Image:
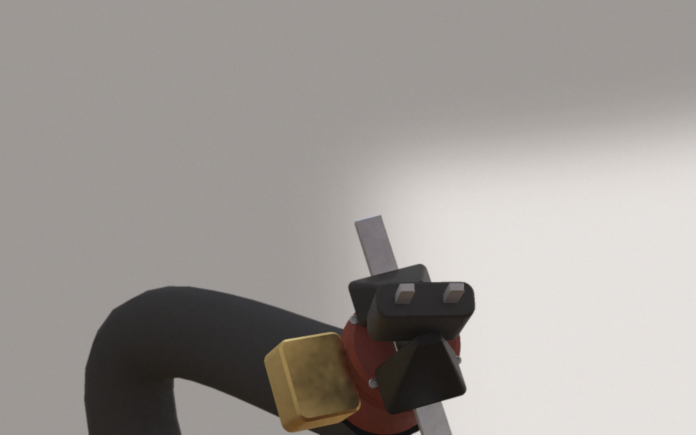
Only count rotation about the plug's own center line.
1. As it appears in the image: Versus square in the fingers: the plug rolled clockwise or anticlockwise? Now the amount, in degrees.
clockwise, 14°
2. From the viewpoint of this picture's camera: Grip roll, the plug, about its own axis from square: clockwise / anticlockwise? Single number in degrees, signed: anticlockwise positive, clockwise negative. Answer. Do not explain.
-14
